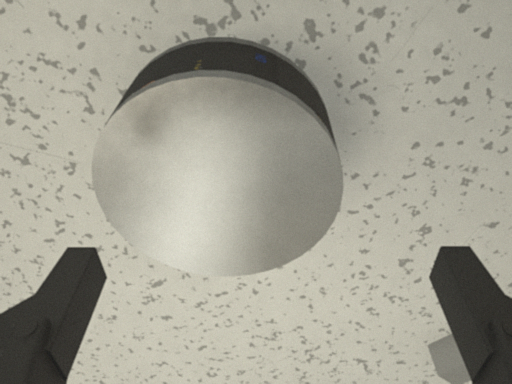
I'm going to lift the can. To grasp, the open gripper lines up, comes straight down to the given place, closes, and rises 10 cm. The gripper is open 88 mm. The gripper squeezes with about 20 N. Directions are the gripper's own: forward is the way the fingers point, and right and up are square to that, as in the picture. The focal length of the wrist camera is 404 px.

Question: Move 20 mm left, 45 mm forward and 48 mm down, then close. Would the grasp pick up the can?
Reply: No.

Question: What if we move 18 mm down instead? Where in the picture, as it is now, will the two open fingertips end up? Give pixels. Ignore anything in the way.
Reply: [117, 305] and [418, 305]

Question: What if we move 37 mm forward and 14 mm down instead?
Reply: [144, 210] and [389, 209]

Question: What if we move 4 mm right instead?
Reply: [118, 263] and [451, 262]

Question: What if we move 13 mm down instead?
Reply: [113, 294] and [421, 294]

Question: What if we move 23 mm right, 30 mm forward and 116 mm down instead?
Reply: [226, 373] and [403, 374]

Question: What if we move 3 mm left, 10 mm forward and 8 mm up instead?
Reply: [96, 217] and [418, 216]

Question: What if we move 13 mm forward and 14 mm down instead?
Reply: [127, 262] and [408, 261]

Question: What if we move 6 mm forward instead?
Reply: [109, 247] and [426, 246]
